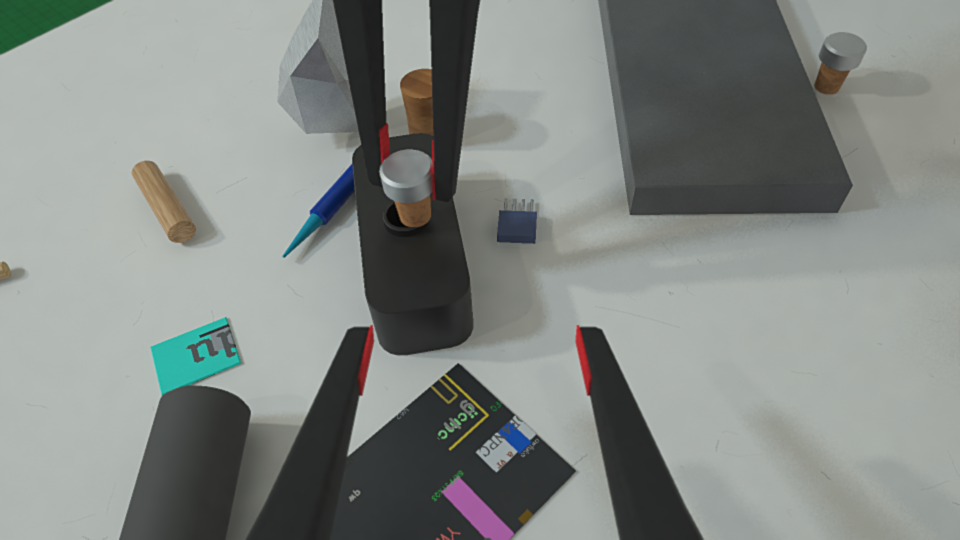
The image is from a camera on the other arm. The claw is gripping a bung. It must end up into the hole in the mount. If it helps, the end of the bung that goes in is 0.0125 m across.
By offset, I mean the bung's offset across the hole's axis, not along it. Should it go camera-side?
No.

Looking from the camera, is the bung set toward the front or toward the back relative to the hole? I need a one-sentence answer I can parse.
It is set toward the front.

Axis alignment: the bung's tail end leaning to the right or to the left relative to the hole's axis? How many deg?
left, 1°
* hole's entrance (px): (404, 213)
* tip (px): (415, 215)
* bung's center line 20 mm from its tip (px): (407, 174)
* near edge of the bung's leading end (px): (417, 226)
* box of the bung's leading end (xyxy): [400, 203, 431, 227]
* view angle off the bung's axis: 43°
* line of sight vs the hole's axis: 42°

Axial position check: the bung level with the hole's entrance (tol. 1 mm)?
yes
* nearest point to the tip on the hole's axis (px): (404, 212)
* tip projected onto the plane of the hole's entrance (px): (415, 215)
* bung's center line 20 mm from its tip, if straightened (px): (408, 174)
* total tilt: 1°
